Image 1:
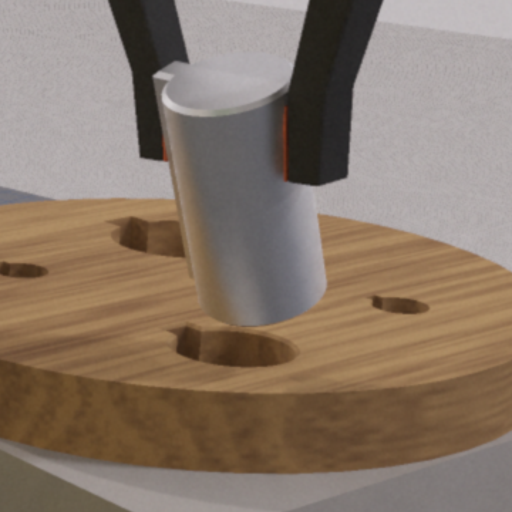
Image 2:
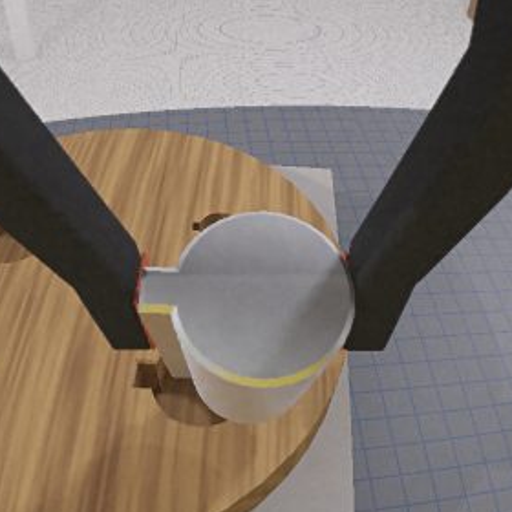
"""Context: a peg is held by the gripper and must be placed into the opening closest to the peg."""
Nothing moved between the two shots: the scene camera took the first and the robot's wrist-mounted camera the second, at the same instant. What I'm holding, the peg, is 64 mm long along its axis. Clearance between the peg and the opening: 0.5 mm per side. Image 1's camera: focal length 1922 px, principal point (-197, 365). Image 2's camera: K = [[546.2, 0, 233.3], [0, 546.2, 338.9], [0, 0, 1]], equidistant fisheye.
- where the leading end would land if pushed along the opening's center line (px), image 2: (247, 399)
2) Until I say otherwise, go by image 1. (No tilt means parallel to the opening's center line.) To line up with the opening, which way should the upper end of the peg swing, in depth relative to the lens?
Away from the lens
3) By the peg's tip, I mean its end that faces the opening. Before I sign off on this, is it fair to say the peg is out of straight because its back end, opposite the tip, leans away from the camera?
No
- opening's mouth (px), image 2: (202, 377)
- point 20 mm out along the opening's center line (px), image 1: (238, 277)
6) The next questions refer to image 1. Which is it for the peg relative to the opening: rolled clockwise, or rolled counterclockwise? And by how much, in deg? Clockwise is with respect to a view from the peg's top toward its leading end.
counterclockwise, 1°
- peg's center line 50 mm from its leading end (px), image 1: (236, 129)
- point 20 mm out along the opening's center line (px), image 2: (199, 343)
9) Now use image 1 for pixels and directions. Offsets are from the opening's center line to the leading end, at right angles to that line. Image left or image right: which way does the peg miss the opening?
Image right
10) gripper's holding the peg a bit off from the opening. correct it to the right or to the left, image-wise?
to the left
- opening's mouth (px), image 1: (232, 346)
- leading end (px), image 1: (262, 294)
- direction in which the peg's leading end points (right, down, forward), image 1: [0.26, 0.82, 0.51]
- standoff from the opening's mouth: 20 mm
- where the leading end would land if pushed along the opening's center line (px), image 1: (255, 365)
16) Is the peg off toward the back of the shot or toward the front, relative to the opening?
Toward the front
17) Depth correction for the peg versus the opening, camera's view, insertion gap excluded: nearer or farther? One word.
farther
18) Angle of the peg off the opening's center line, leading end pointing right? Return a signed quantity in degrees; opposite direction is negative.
12
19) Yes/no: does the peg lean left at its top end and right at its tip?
yes
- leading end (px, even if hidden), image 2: (249, 366)
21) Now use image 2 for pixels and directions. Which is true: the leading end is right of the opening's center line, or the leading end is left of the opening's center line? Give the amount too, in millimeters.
right, 15 mm
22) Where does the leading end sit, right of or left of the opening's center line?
right
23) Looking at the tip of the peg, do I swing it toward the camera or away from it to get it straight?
Toward
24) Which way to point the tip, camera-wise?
Toward the camera.
